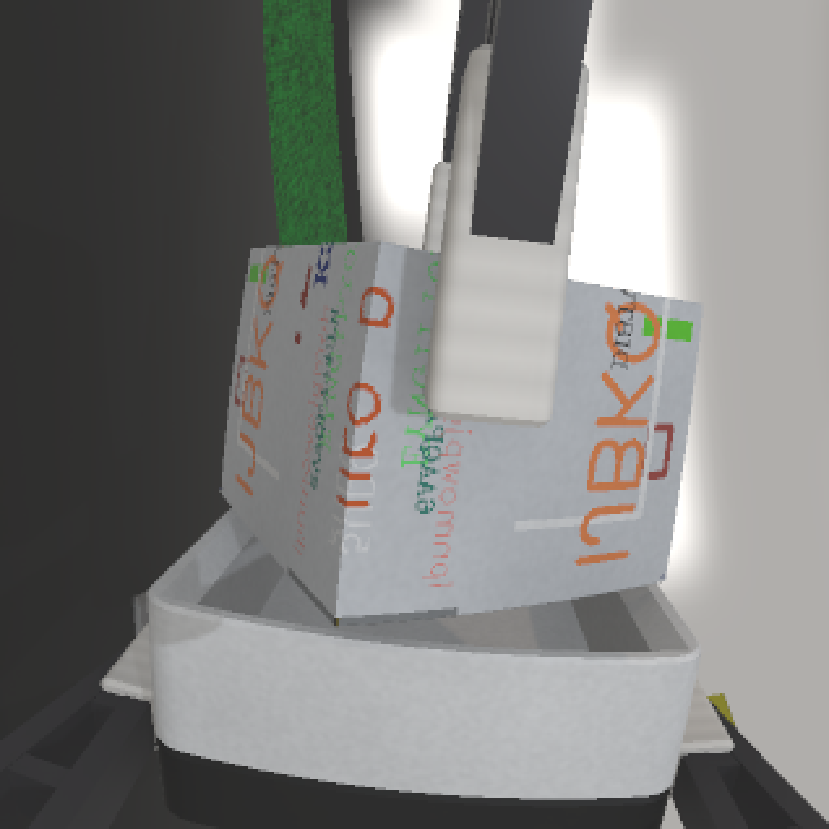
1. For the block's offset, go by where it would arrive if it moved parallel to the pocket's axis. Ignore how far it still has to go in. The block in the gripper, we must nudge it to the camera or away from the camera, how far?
Away from the camera, 3.2 mm.

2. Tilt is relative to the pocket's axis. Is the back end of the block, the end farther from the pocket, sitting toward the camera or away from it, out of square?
Away from it

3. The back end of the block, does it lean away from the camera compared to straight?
Yes

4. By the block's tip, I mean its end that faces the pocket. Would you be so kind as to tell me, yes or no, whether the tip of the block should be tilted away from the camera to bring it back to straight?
Yes
